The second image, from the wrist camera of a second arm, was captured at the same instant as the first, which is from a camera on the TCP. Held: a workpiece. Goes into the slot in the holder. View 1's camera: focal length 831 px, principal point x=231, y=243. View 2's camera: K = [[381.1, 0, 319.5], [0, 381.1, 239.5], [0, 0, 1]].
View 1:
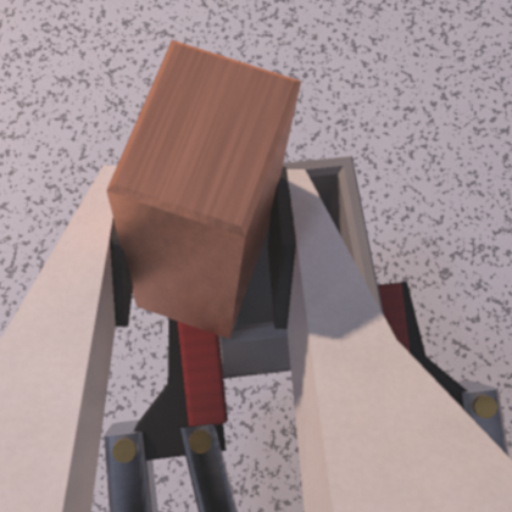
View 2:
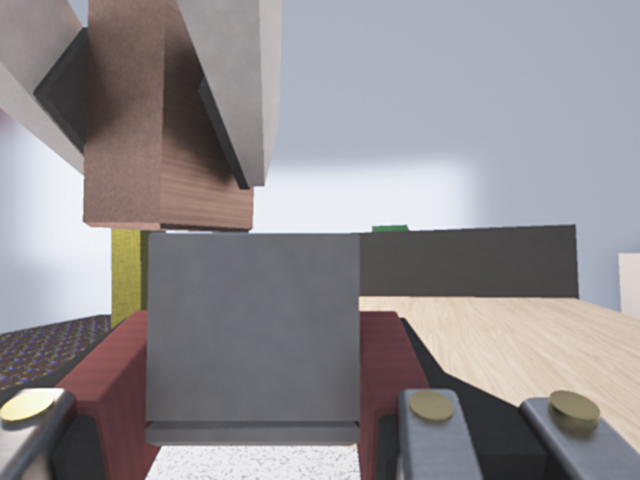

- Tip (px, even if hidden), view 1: x=203, y=267
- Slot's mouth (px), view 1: x=290, y=244
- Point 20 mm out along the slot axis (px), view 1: x=298, y=200
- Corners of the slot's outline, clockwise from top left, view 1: x=219, y=183, x=339, y=171, x=365, y=309, x=237, y=324
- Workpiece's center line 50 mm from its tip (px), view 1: x=206, y=147
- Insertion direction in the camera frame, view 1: [-0.01, 0.37, 0.93]
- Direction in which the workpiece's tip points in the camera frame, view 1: [-0.04, 0.34, 0.94]
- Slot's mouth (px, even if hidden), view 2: x=270, y=237
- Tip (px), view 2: x=175, y=230
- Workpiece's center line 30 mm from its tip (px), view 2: x=180, y=65
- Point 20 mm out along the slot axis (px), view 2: x=270, y=133
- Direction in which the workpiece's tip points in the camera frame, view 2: [-0.03, 1.00, 0.00]
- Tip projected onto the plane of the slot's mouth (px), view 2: x=175, y=236
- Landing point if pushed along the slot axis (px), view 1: x=204, y=269
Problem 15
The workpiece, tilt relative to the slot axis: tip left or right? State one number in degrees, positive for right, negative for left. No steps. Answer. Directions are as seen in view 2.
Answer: -1
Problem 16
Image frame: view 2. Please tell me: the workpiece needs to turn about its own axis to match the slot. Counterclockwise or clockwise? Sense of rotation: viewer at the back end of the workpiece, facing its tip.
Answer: Counterclockwise
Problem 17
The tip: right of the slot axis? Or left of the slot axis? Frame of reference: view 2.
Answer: Left
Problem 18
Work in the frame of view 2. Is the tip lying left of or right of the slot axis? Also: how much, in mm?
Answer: Left, 17.1 mm
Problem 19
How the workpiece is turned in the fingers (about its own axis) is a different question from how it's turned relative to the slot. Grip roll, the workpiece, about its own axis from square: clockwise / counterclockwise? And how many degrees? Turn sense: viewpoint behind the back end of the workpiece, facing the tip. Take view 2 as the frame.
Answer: Clockwise, 19 deg
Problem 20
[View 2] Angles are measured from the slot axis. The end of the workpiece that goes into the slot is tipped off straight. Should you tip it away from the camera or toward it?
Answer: toward
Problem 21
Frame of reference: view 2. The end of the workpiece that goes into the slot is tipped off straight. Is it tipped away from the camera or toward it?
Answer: away
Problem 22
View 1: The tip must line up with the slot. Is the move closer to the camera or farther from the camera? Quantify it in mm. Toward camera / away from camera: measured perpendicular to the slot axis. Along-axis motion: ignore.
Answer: Farther, 6.2 mm
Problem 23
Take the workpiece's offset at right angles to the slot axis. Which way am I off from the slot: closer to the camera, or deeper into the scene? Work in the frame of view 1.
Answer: Closer to the camera.
